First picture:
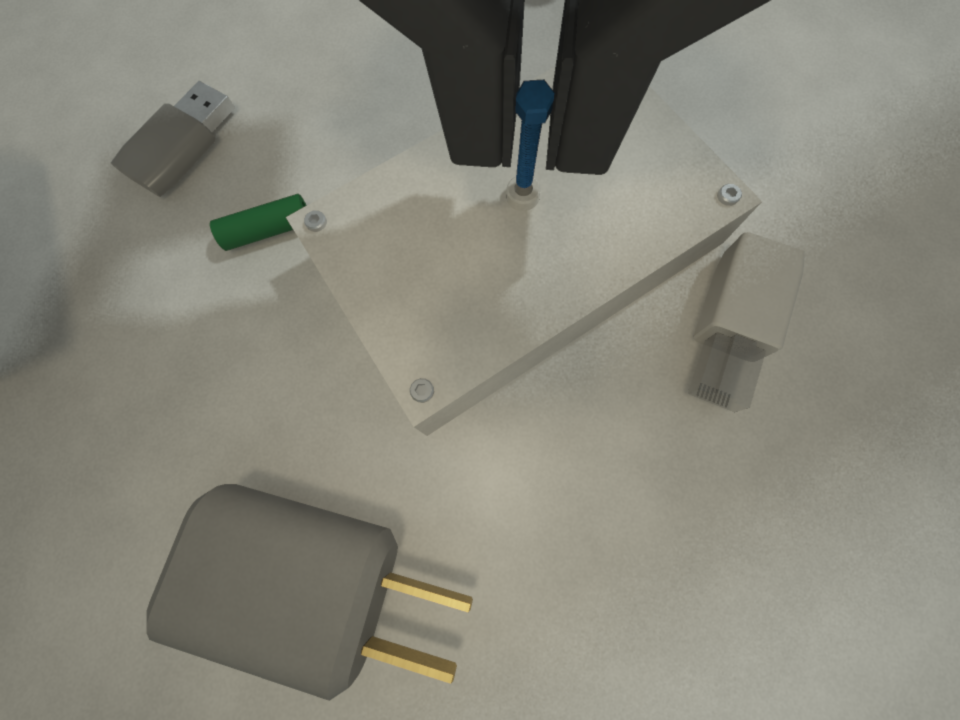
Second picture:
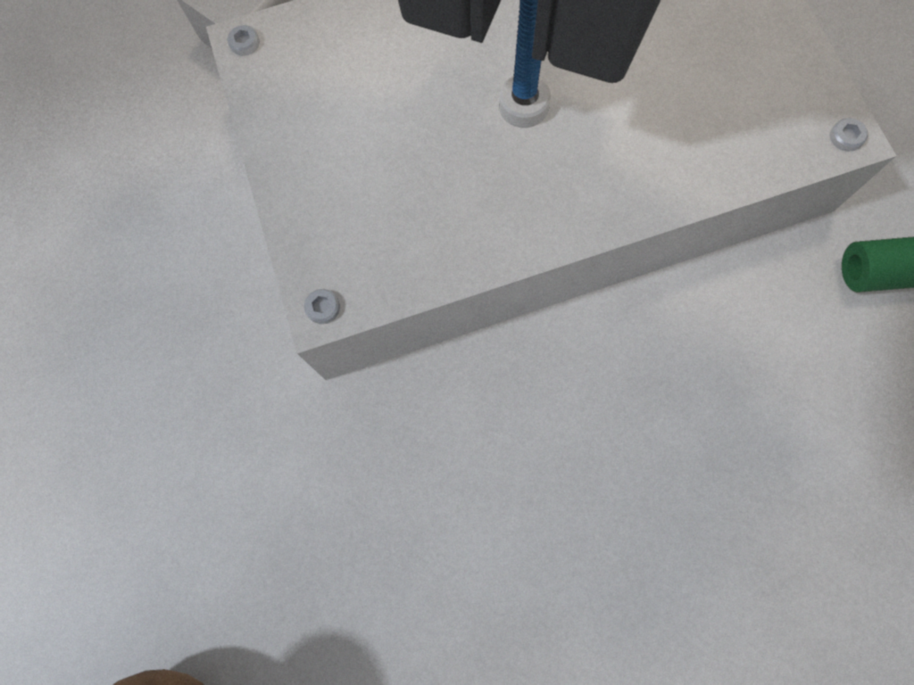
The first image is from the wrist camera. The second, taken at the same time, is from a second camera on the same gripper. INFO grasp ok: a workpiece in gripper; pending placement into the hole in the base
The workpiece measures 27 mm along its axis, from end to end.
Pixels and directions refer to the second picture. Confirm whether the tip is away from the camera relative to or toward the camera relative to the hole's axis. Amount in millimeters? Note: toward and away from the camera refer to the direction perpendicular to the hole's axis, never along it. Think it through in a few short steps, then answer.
The second picture: tip at [524, 89], hole at [525, 93]
The first picture: tip at [524, 180], hole at [523, 188]
Let g be the gap along the axis, d the offset away from the second picture's camera, and s the offset to the right in the second picture
s ≈ -0.1 mm
In the second picture it looks 0.5 mm out along the axis: 0.59 g + 0.81 d = 0.5
In the first picture it looks 1.6 mm out along the axis: 0.6 g - 0.78 d - 0.19 s = 1.6
Solving: g = 1.8 mm, d = -0.7 mm
Answer: 0.7 mm toward
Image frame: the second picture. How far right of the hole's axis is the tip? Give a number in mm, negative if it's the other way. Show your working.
Tip at [524, 89], hole at [525, 93]
Gap along the axis ≈ 1.8 mm
Pushed straight in, it lands at [524, 97]
Its miss has a component of 0.9 px left
Scale that way ≈ 6.46 px/mm
Offset = 0.9 / 6.46 = 0.1 mm
Answer: -0.1
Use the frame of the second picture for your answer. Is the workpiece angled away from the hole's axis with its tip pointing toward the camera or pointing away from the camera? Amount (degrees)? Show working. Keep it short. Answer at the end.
Tip at [524, 89]
10 mm back along its center line: [530, 37]
If it were straight, that would be at [529, 44]
The difference has a component of 7.7 px away from the camera
At about 6.11 px/mm, that's 7.7 / 6.11 = 1.3 mm
Its rear end leans asin(1.3 / 10) = 7° that way, so its tip points toward the camera
Answer: 7 degrees toward
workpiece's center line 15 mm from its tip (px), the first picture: [529, 139]
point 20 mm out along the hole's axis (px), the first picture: [529, 121]
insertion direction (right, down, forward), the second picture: [0.04, 0.27, 0.96]
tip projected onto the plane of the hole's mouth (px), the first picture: [523, 185]
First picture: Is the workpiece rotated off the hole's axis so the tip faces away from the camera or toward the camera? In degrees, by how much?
7 degrees away
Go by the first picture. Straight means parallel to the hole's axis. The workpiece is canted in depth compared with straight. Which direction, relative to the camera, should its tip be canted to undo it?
Toward the camera
